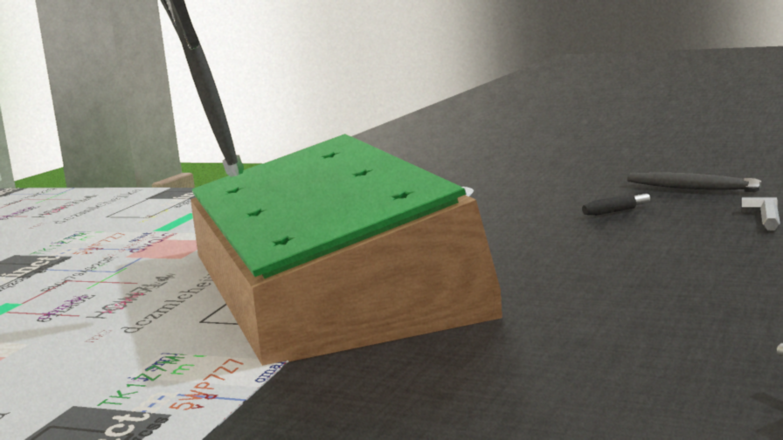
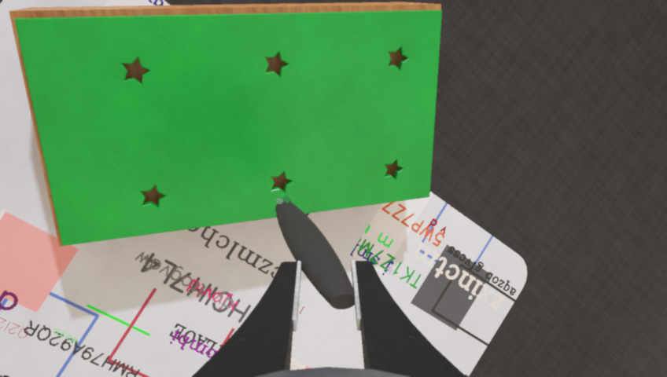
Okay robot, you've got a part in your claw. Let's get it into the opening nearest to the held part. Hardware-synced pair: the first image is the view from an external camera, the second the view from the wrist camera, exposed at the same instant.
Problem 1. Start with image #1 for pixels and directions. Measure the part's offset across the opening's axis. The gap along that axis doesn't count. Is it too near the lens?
No
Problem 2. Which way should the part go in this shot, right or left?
It should go right.
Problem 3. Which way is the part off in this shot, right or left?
It's off to the left.
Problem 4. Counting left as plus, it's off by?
2 mm
